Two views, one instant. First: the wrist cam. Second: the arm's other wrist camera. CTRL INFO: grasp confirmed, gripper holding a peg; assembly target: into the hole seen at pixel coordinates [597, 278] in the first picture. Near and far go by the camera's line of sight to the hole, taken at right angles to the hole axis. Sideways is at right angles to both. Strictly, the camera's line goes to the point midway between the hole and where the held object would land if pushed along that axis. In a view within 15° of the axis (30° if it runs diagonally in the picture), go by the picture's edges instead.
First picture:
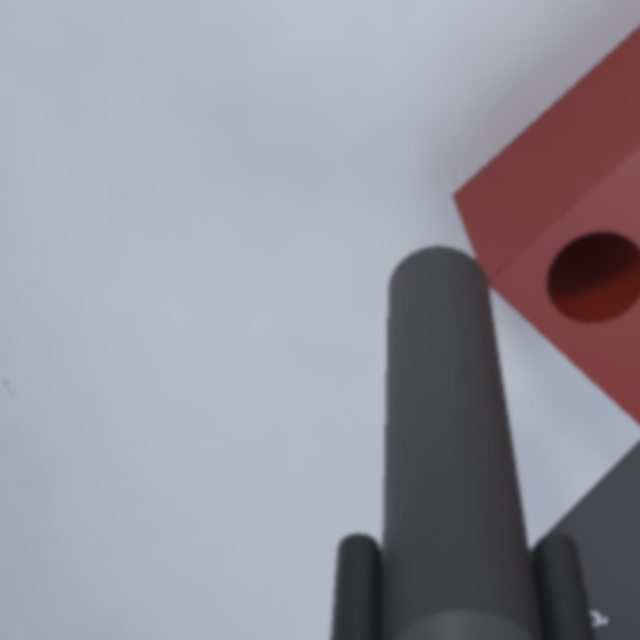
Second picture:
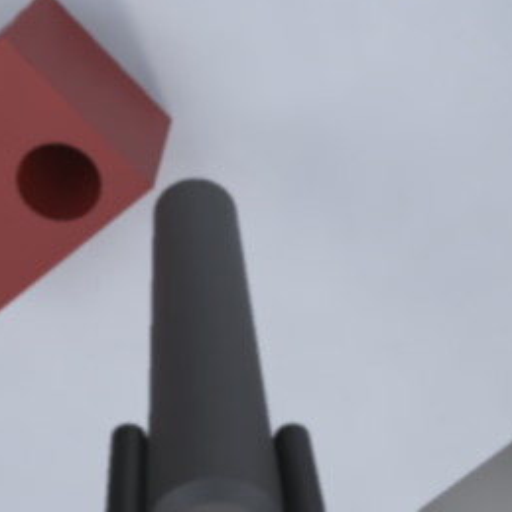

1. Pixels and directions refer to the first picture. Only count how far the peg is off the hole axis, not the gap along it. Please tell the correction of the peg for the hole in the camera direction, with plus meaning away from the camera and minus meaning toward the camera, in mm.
+14.7 mm
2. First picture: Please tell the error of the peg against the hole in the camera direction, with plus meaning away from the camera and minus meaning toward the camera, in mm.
-14.7 mm
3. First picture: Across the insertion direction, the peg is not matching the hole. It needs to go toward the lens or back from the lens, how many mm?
Back from the lens, 14.7 mm.
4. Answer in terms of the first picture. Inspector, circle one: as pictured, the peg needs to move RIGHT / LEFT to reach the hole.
Right
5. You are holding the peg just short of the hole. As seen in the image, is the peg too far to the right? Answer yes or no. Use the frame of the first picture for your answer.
No
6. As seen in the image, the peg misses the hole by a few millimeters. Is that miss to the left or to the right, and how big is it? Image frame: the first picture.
To the left, 27.5 mm
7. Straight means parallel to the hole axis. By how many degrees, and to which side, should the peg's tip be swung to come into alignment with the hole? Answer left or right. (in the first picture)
6 degrees, left
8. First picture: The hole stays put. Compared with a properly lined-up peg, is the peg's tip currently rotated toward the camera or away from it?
The tip is rotated 3° away from the camera.
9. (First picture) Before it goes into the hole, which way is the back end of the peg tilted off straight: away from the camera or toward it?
The back end is tilted 3° toward the camera.
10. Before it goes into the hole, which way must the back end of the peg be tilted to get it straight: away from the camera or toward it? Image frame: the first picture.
The back end must be tilted 3° away from the camera.
